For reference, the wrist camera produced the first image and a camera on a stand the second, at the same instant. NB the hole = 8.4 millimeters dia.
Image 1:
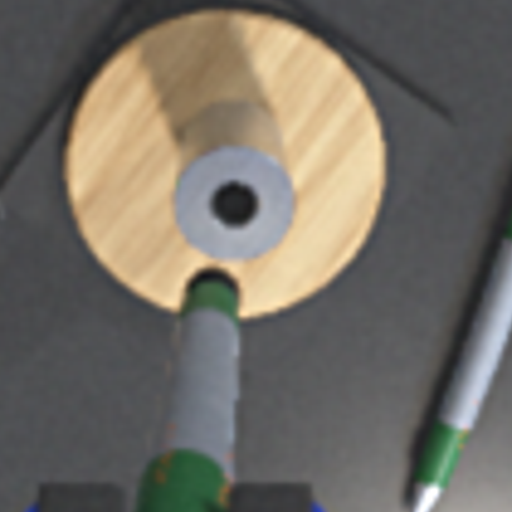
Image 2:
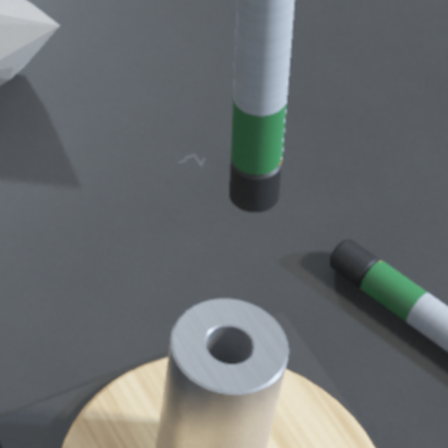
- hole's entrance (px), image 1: [234, 205]
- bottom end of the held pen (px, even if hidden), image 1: [212, 291]
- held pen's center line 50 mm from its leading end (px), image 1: [193, 424]
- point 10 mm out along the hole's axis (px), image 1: [234, 221]
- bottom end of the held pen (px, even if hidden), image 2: [253, 198]
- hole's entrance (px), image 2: [229, 344]
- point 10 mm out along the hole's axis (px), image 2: [236, 309]
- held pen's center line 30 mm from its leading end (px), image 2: [262, 56]
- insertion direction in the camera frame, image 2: [-0.03, 0.68, 0.73]
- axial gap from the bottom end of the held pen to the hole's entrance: 42.3 mm
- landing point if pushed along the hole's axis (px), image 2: [224, 358]
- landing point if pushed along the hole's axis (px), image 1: [214, 207]
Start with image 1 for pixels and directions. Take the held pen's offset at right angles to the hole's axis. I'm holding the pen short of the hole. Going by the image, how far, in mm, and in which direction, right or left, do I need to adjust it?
3.3 mm, right
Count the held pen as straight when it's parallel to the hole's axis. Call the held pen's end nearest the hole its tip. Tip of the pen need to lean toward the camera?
Yes
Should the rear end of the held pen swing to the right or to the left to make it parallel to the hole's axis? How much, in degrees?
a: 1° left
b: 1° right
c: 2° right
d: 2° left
c
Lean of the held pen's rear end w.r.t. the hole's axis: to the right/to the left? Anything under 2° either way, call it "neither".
neither
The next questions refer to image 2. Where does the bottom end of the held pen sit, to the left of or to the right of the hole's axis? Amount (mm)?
left, 0.5 mm
